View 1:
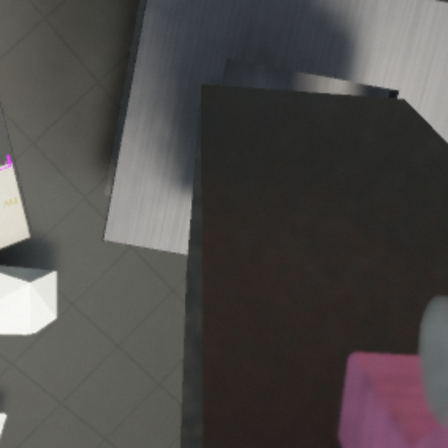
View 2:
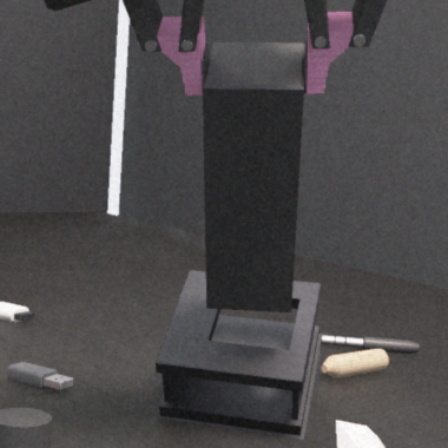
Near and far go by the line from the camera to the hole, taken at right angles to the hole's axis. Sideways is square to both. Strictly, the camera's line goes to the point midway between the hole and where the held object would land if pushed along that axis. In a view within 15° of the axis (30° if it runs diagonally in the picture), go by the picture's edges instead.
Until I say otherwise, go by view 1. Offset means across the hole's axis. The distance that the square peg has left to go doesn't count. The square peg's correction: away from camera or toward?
Away from the camera.
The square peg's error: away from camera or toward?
Toward the camera.
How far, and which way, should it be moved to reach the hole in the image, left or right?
3.0 mm right
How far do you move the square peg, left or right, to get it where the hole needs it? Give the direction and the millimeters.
3.0 mm right
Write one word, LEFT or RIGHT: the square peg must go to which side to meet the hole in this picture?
RIGHT
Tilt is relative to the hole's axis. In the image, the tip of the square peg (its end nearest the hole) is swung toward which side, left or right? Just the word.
right
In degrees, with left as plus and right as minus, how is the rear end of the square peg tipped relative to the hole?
+2°
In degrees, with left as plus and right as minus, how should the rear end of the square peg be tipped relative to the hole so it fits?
-2°
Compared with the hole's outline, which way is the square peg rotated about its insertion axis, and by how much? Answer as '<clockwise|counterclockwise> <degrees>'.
counterclockwise 7
